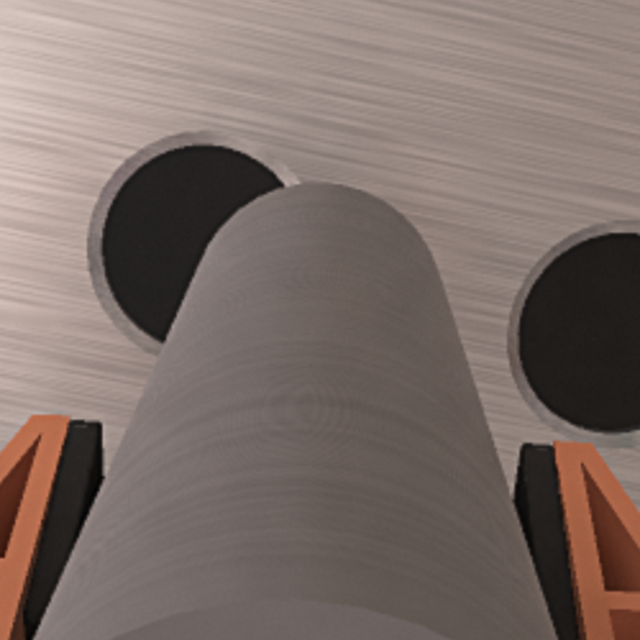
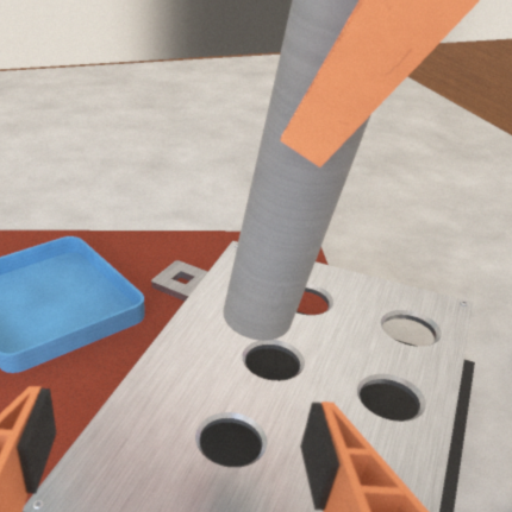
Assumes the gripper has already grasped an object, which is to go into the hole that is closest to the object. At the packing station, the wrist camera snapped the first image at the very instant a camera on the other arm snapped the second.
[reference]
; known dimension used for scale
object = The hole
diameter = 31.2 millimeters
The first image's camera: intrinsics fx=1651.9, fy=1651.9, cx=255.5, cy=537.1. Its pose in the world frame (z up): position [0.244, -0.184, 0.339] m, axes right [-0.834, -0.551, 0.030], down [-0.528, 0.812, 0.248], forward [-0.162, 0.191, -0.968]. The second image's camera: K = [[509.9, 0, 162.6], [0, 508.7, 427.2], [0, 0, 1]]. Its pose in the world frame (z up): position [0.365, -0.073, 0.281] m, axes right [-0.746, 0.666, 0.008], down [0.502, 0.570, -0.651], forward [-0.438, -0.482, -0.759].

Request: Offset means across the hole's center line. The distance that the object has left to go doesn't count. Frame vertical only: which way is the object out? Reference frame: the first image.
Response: Toward the bottom
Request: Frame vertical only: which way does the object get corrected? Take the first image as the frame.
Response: Toward the top
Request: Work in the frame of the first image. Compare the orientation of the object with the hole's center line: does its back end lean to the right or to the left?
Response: left
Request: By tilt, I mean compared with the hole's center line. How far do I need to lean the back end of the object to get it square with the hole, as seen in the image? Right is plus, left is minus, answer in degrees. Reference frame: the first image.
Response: 4°
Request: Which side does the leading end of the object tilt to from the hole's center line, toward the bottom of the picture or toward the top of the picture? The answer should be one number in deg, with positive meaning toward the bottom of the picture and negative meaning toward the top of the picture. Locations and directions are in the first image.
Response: -5
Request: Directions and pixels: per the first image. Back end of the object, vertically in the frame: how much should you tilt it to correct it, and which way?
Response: 5°, up
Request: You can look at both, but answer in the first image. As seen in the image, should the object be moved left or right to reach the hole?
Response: Left
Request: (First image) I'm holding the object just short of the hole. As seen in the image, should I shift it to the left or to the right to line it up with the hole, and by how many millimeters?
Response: To the left, 12.7 mm
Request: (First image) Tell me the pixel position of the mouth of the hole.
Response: (204, 251)
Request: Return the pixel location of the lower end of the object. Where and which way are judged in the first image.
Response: (317, 310)
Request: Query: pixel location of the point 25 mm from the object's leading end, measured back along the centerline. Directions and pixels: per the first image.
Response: (314, 362)
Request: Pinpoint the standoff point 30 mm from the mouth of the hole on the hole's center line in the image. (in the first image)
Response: (204, 269)
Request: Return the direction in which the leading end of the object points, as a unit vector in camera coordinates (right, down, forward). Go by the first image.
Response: [0.05, -0.33, 0.94]
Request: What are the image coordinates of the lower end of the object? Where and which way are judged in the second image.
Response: (257, 315)
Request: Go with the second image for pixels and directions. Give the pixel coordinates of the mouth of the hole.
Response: (231, 438)
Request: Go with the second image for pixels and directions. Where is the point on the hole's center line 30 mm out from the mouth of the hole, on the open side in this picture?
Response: (238, 396)
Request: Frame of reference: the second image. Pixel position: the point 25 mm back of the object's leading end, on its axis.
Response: (272, 264)
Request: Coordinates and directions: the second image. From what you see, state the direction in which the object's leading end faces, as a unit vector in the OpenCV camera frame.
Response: [-0.07, 0.57, 0.82]
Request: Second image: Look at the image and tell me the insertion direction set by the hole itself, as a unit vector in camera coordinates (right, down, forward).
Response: [-0.01, 0.65, 0.76]
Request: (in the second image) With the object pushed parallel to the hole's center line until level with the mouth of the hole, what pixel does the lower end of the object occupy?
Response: (238, 420)
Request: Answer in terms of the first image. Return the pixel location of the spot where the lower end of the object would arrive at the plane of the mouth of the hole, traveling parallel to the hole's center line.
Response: (288, 260)
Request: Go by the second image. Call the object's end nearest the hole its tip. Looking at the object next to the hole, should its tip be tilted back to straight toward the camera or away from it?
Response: Its tip should be tilted back toward the camera.
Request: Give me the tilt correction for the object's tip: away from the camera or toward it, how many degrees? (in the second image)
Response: Toward the camera, 5°
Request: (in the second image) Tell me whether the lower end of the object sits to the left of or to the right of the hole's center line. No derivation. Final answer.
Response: right
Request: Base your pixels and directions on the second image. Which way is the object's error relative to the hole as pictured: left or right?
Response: Right
